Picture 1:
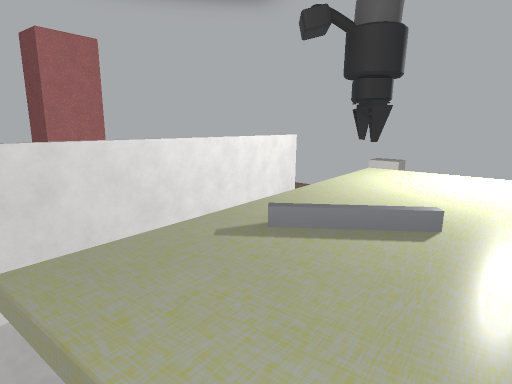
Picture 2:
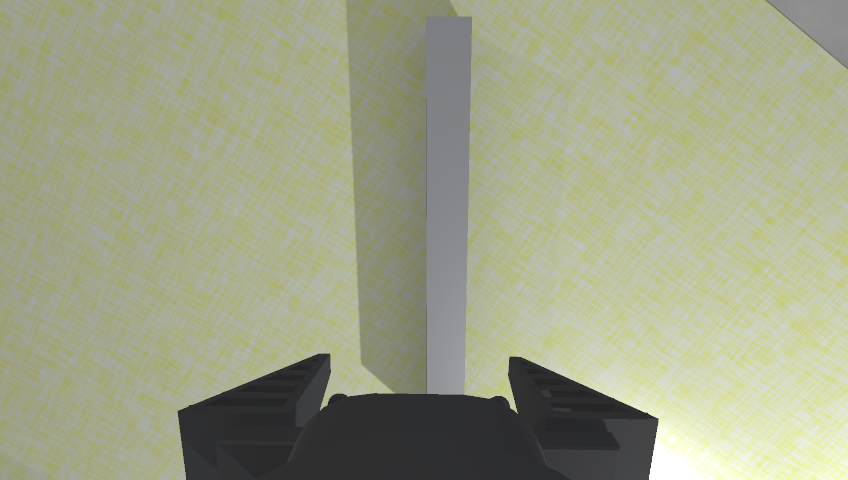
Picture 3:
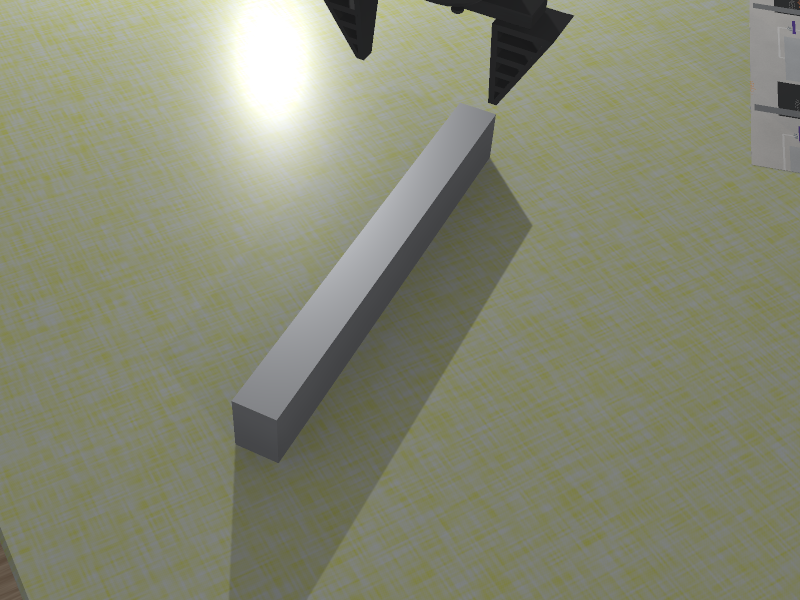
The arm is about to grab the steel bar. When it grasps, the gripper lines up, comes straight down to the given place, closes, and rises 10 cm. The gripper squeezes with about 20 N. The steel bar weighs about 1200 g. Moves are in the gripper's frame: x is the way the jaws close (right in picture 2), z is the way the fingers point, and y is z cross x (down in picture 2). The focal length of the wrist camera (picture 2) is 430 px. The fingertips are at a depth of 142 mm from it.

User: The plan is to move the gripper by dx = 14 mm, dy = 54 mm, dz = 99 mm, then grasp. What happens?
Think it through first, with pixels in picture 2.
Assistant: Open fingertips: (393, 360) and (494, 362)
Their height above the table: 24 mm
Way in: clear.
The fingers overlap it by 6 mm from their tips.
Width at the pads: 21 mm
Once gripped, the pads press on it head-on.
Weight: about 1200 g
Center of mass: (445, 253), 63 mm horizontally from the middle of where it's gripped
That's more twist than the pads can resist.
Answer: It swings in the fingers, since they grip too far from its center of mass.
